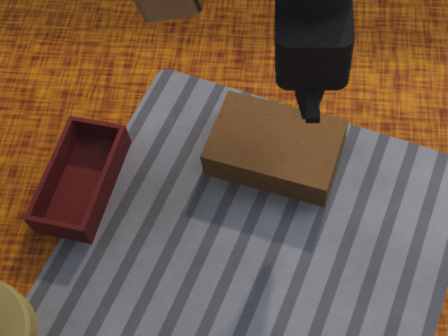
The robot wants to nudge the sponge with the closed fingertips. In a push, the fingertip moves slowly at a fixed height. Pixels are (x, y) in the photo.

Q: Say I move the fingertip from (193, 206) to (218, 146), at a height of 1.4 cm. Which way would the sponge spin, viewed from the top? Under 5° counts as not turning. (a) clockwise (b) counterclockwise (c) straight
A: a
